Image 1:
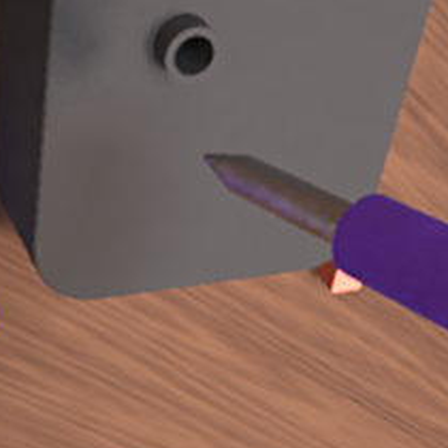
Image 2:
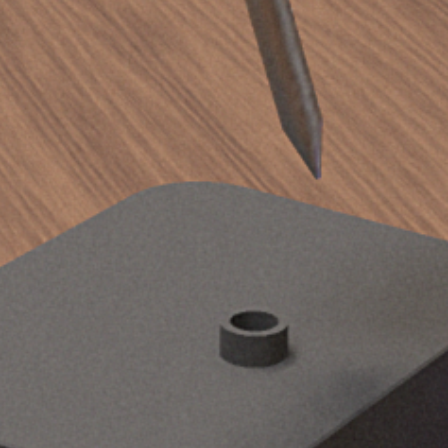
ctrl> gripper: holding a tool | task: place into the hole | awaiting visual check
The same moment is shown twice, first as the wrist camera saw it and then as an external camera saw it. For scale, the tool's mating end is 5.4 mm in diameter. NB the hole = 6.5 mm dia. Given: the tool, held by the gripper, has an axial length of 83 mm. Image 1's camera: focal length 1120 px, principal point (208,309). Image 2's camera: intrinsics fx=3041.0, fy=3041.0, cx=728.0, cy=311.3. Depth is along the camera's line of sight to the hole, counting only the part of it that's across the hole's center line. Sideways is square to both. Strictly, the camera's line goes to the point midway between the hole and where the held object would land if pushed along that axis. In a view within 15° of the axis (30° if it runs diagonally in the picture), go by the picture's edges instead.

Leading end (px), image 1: (205,156)
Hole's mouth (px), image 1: (194,55)
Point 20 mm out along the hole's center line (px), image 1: (253,122)
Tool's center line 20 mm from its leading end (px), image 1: (302,204)
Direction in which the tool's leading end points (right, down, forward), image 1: [-0.58, -0.38, 0.72]
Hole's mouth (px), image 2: (254,321)
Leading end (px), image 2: (318,177)
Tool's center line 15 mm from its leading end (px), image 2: (289,76)
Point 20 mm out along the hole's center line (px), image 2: (256,182)
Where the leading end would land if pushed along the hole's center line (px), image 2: (314,322)
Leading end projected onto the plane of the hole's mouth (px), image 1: (147,83)
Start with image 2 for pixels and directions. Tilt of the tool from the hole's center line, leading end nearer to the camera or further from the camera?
Further
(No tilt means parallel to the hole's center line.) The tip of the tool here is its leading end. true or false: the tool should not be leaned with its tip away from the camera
true
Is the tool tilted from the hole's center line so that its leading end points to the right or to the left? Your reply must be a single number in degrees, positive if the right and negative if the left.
15.4
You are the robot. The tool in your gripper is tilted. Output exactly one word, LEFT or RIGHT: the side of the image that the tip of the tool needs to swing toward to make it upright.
LEFT
